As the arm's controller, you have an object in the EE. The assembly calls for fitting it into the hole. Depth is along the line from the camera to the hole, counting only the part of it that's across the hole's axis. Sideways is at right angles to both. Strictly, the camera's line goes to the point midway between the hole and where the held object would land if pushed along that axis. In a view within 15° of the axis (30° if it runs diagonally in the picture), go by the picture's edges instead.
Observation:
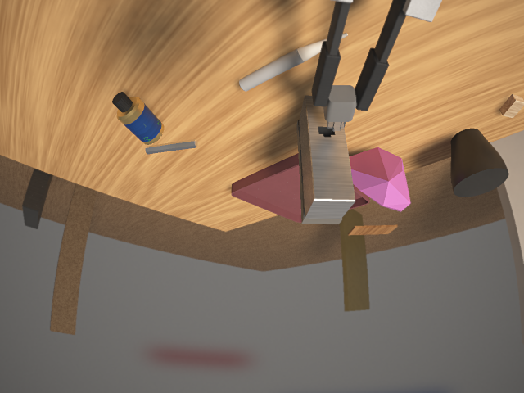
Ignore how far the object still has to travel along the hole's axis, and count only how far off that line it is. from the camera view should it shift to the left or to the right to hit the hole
to the left
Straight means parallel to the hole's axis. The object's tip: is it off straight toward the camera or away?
Away, by 11°.
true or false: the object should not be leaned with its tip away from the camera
true
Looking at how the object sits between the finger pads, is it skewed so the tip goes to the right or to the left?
right
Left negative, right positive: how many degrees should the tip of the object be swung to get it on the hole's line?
-5°
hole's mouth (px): (326, 130)
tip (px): (335, 124)
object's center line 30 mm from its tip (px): (340, 99)
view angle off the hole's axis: 40°
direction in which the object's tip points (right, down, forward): [0.13, 0.27, 0.95]
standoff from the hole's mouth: 10 mm
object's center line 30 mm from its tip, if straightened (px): (346, 94)
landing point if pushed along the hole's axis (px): (332, 132)
